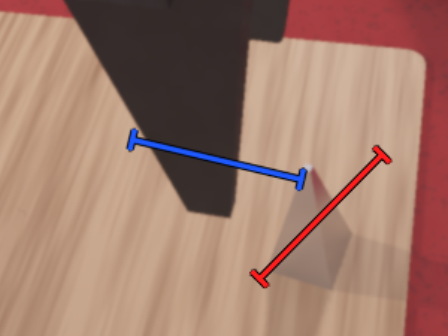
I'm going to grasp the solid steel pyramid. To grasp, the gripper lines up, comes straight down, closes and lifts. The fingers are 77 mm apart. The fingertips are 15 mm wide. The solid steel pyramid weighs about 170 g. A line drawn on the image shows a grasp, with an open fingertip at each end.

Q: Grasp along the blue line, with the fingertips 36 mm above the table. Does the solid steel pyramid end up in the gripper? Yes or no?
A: No
